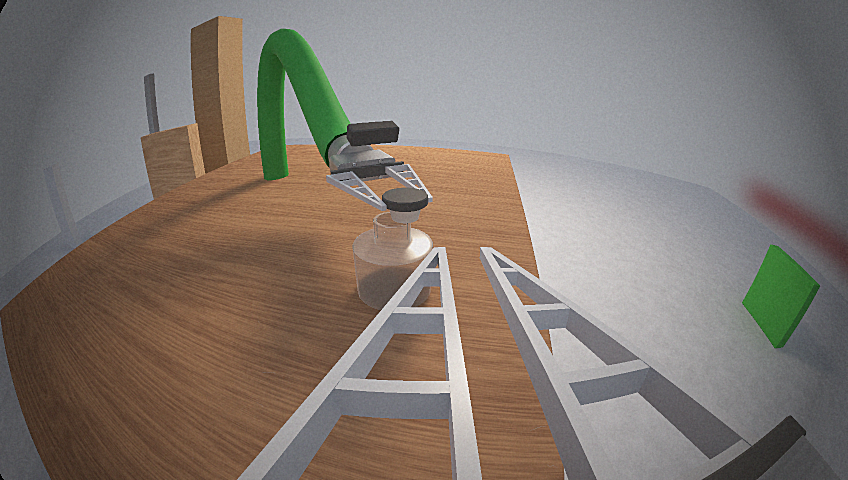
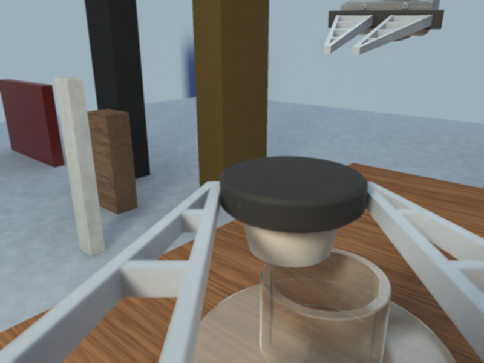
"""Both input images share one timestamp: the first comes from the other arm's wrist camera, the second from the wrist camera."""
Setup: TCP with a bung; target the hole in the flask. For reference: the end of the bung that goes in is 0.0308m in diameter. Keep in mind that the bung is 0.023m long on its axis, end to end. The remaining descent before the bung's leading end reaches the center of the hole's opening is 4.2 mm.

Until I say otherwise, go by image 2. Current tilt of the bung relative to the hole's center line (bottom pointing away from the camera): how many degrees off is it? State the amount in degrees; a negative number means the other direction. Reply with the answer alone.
0

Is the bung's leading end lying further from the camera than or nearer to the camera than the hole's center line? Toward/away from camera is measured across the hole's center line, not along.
further

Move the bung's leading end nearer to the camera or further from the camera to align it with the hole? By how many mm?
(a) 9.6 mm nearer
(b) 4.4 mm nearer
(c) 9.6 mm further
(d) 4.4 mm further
a

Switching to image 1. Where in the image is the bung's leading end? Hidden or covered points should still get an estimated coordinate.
[405, 217]

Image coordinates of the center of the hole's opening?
[391, 218]

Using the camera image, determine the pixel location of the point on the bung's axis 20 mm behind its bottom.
[405, 198]

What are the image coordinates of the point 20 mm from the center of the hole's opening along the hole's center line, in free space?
[391, 199]

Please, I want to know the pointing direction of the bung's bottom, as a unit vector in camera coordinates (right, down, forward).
[-0.03, 0.87, 0.49]

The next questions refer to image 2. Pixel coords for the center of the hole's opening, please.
[324, 277]

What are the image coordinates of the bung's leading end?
[289, 245]

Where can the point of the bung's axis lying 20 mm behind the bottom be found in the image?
[292, 185]

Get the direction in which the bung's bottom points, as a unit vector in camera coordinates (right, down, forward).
[0.00, 0.95, 0.32]

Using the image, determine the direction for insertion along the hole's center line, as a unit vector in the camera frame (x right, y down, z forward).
[0.00, 0.95, 0.32]

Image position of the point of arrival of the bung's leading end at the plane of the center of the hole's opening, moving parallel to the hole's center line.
[289, 257]

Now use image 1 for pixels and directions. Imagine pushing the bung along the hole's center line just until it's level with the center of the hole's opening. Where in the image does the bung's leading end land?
[405, 221]
